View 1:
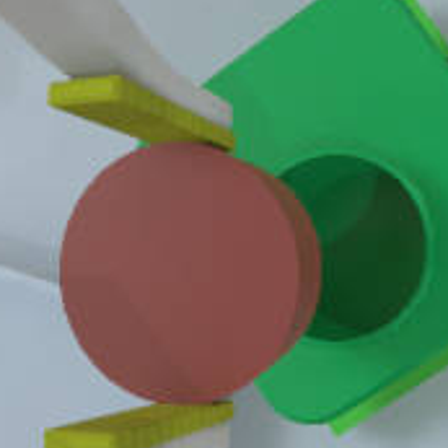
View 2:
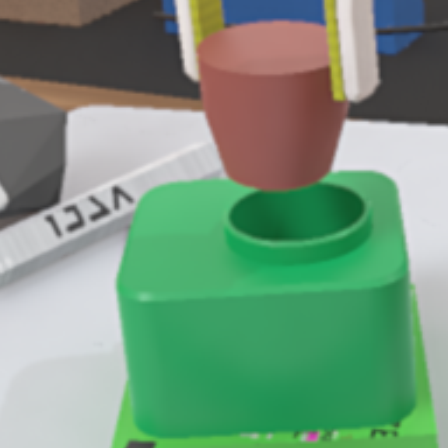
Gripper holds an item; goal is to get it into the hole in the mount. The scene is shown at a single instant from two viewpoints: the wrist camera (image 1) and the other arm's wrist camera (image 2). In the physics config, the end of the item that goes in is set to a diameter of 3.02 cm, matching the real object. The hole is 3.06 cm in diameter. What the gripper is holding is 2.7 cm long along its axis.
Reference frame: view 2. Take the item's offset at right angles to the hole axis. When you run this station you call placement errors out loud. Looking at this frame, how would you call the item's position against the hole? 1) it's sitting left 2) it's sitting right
1

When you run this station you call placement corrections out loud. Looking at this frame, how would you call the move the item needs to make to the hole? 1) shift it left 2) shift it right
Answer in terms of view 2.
2

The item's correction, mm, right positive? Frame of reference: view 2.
3.2 mm

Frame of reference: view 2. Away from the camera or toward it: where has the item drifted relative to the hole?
Toward it

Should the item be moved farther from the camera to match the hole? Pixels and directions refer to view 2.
Yes

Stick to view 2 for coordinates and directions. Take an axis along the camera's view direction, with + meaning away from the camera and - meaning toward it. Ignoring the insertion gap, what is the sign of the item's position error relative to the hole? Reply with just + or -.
-

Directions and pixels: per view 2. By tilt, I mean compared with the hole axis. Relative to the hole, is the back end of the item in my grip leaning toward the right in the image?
Yes

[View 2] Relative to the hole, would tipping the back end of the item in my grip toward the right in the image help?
No

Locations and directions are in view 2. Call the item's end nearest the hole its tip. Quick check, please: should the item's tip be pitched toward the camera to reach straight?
Yes
